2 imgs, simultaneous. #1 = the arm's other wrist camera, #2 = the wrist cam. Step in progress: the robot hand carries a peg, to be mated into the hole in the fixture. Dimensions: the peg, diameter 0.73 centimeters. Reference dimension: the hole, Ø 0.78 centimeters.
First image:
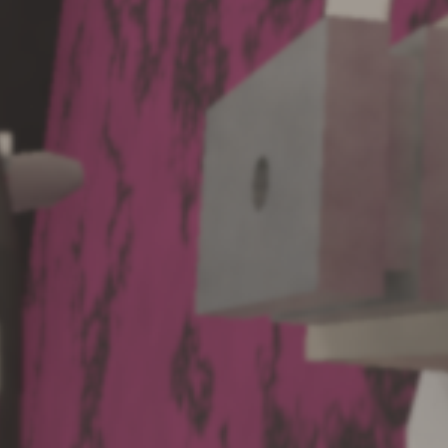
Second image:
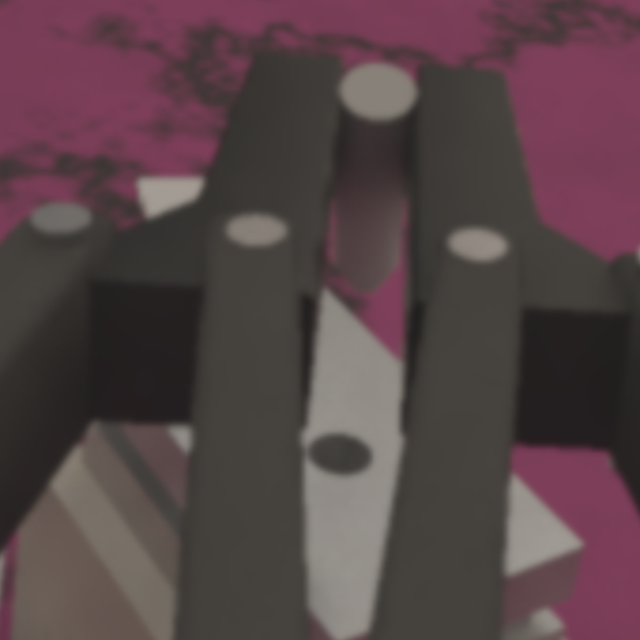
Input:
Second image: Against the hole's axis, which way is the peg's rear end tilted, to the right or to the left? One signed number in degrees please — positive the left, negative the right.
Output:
3
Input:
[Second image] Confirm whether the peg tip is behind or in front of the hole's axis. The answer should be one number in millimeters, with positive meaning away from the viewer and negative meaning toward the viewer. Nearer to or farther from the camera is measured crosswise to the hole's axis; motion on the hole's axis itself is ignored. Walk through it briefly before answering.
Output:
The second image: leading end at [364, 279], hole at [340, 454]
The first image: leading end at [77, 174], hole at [260, 183]
Let g be the gap along the axis, d the offset away from the second image's camera, and s the offset to the right in the second image
s ≈ -0.5 mm
In the second image it looks 18.7 mm out along the axis: 0.79 g + 0.61 d = 18.7
In the first image it looks 23.9 mm out along the axis: 0.96 g + 0.24 d - 0.13 s = 23.9
Solving: g = 25.4 mm, d = -2.2 mm
Final answer: -2.2
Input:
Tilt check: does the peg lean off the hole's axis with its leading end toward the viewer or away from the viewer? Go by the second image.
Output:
away
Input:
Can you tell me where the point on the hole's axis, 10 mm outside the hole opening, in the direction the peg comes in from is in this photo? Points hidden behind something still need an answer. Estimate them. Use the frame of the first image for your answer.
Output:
[188, 176]
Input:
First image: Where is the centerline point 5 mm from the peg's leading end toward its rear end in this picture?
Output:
[43, 179]
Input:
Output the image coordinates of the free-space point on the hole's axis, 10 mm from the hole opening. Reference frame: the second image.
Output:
[351, 383]
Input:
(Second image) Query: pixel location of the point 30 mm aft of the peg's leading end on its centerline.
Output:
[378, 94]
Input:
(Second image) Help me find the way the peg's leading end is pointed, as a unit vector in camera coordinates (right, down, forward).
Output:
[-0.10, 0.70, 0.70]
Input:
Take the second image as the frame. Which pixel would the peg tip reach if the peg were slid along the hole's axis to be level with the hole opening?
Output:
[334, 463]
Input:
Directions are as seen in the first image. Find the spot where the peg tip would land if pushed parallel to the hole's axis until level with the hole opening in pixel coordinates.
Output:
[262, 193]
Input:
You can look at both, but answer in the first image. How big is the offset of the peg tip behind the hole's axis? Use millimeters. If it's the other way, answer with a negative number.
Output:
-1.4
